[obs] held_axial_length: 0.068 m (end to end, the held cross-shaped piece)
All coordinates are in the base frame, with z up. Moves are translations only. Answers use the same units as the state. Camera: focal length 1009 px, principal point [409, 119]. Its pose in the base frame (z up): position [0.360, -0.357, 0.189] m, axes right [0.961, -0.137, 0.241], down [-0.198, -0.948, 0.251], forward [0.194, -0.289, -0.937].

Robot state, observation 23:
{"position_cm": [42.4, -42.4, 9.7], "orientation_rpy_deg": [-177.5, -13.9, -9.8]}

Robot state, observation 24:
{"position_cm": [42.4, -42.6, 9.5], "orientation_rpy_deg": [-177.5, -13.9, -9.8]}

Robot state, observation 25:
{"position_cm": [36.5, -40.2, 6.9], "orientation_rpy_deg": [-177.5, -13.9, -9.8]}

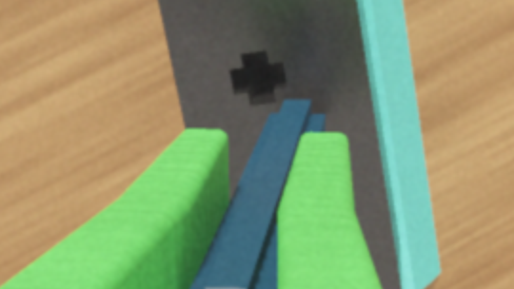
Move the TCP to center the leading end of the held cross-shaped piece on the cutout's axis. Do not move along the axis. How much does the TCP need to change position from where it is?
[-0.6, 0.7, -0.1]
